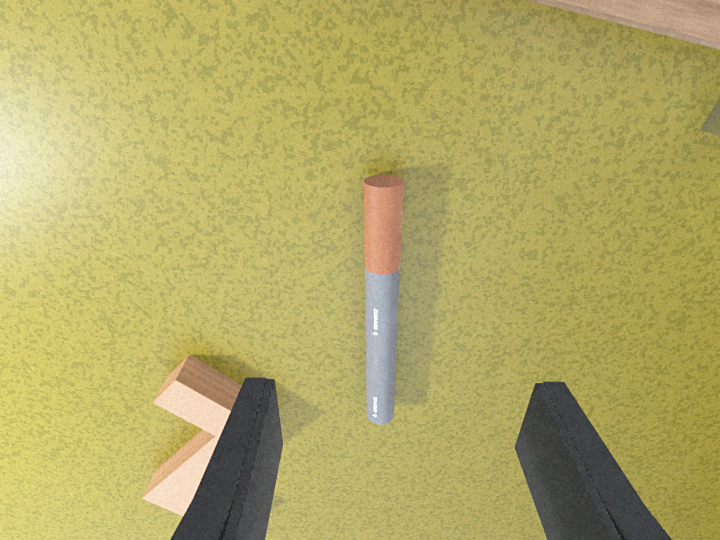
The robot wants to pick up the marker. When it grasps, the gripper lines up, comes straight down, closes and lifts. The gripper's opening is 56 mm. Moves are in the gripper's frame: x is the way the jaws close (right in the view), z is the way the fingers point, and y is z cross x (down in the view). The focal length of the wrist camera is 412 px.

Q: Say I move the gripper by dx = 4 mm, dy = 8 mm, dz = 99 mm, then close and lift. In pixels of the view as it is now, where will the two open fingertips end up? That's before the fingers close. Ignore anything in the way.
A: (329, 243) and (454, 245)

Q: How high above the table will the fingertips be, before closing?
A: 8 mm

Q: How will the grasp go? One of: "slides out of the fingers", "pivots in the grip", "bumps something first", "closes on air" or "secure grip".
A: secure grip

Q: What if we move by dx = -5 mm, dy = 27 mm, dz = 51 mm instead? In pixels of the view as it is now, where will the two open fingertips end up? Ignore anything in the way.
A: (295, 348) and (446, 350)

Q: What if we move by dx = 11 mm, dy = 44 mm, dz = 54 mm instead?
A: (340, 378) and (481, 380)

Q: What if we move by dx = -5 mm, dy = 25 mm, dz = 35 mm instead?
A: (290, 379) and (458, 381)

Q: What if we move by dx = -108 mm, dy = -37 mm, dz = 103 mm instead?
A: (44, 135) and (185, 137)

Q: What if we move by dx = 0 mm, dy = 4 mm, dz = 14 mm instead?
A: (290, 378) and (502, 381)

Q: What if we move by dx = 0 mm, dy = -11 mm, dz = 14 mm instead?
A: (285, 335) and (515, 339)

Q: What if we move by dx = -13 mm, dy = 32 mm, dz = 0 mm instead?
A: (240, 491) and (448, 494)

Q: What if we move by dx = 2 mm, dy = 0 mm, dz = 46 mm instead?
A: (309, 297) and (481, 299)
